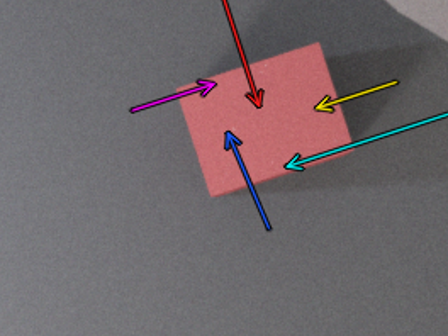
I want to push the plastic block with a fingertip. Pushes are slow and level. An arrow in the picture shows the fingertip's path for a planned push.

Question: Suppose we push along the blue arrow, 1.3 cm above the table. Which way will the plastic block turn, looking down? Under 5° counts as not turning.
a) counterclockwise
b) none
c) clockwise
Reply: c
